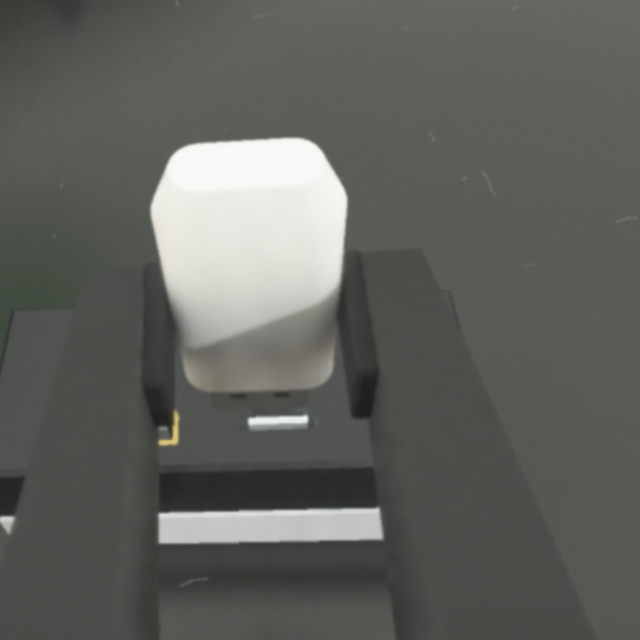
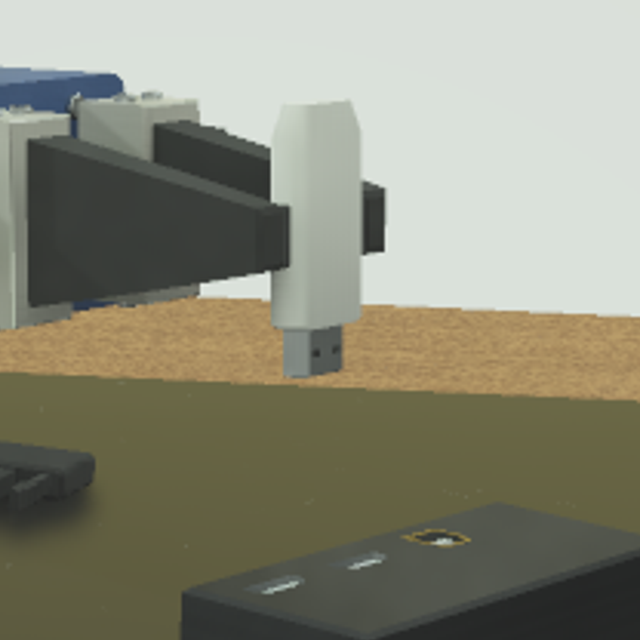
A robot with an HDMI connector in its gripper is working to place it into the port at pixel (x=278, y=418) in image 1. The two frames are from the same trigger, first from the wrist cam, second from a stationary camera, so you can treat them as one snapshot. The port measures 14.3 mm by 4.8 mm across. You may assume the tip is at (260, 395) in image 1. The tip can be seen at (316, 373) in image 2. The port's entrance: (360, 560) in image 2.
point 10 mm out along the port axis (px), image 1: (277, 389)
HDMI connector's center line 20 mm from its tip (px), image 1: (255, 322)
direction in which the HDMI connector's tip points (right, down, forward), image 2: [0.01, 0.97, 0.26]
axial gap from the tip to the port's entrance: 32 mm
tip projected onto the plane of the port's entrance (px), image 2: (306, 542)
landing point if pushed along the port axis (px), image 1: (265, 490)

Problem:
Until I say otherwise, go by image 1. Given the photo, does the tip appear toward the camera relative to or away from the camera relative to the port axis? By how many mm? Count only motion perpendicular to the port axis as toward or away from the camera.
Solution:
15 mm toward

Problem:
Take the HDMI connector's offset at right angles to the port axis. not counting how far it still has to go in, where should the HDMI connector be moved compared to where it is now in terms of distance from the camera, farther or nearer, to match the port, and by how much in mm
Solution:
farther, 15 mm

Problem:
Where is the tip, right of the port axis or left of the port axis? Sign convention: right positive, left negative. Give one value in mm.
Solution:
-3

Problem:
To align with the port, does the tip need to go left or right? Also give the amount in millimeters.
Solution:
3 mm right

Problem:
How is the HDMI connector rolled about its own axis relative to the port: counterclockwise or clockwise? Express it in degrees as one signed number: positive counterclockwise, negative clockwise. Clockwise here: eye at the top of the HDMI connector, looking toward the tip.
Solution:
0

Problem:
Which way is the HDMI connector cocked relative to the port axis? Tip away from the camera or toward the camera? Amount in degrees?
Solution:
4 deg away

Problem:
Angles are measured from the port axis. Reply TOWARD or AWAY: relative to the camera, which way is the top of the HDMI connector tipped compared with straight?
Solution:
TOWARD
